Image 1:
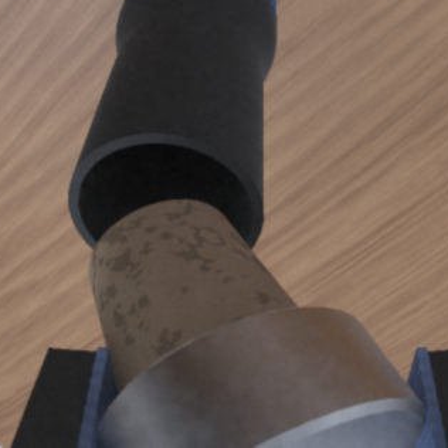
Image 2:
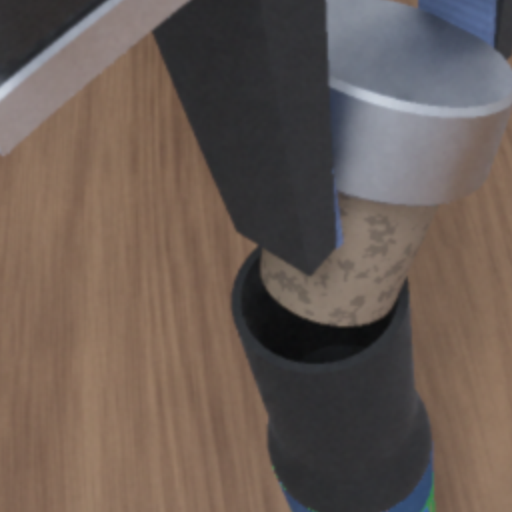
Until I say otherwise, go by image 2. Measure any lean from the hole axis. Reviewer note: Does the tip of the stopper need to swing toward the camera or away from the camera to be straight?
The tip needs to swing 16° away from the camera.
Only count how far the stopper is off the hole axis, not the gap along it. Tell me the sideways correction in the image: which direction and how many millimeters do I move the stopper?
Left, 2.1 mm
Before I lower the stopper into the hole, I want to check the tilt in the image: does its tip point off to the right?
No
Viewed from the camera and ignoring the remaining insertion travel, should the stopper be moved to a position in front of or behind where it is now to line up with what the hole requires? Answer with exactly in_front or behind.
behind
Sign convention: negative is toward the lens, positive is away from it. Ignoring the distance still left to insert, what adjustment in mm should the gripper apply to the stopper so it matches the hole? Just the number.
2.2
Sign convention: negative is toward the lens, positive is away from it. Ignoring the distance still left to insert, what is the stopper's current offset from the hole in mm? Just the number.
-2.2
